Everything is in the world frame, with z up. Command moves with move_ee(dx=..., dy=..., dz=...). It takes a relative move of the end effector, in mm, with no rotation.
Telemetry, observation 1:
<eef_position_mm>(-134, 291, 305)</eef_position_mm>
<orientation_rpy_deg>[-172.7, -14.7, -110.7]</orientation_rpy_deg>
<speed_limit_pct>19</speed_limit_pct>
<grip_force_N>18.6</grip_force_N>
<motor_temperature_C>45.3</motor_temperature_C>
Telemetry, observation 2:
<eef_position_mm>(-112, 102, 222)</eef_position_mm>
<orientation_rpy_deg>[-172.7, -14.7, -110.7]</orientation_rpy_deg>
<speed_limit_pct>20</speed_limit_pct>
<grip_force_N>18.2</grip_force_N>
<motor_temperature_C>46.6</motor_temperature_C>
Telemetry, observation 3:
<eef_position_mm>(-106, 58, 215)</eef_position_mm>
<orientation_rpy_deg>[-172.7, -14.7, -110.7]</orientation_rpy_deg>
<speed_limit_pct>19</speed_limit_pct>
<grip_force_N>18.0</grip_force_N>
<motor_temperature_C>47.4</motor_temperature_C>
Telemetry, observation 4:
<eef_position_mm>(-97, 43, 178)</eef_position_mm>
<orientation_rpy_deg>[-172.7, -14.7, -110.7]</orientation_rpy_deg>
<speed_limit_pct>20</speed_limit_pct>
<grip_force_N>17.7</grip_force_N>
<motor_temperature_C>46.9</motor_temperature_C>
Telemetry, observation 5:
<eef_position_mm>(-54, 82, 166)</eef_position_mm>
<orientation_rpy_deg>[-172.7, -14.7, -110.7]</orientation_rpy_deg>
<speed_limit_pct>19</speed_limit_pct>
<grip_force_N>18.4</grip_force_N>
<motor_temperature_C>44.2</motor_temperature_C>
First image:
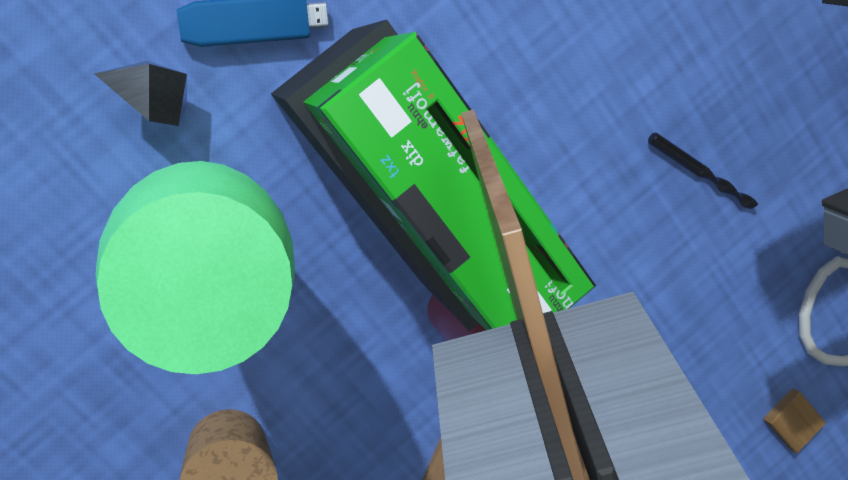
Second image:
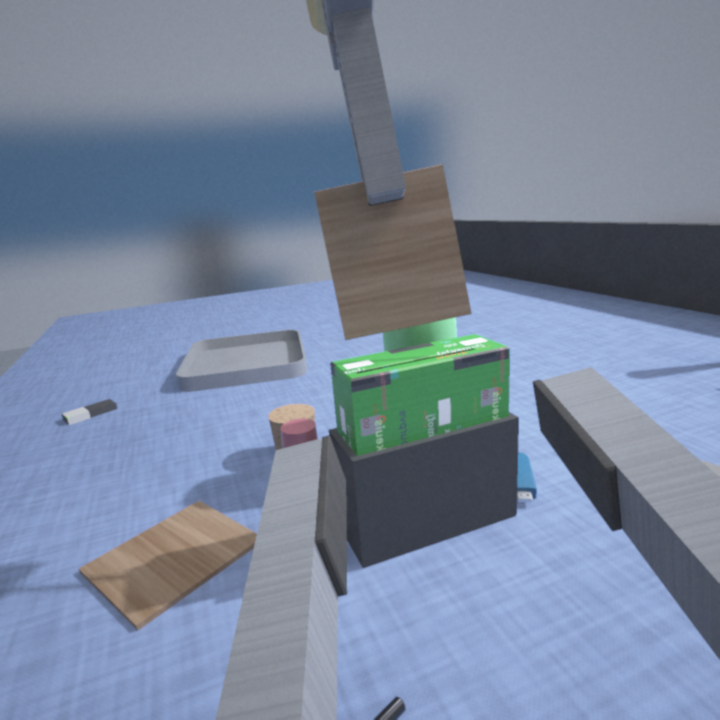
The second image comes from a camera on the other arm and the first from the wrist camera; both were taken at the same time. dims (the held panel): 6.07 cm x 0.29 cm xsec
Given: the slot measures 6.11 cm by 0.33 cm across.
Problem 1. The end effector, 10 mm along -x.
move_ee(dx=-10, dy=0, dz=0)

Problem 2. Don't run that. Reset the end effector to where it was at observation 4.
move_ee(dx=-43, dy=-39, dz=12)
